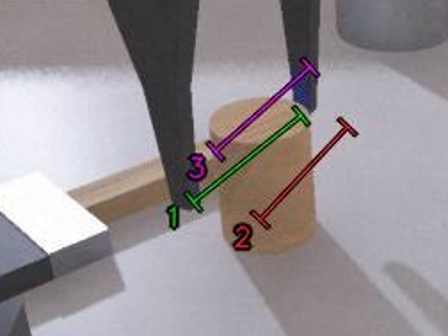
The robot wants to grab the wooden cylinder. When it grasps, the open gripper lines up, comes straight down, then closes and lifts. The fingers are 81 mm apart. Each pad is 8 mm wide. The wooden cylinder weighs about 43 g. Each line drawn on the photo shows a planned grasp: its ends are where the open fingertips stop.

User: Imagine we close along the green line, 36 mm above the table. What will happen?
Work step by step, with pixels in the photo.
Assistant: Open fingertips: (193, 201) and (301, 115)
Way in: clear.
The fingers overlap it by 18 mm from their tips.
Width at the pads: 40 mm
Once gripped, the pads press on it about 5° from head-on.
Weight: about 43 g
Center of mass: (264, 175), 5 mm horizontally from the middle of where it's gripped
The pads can hold that.
Answer: It's held firmly, and lifts cleanly.
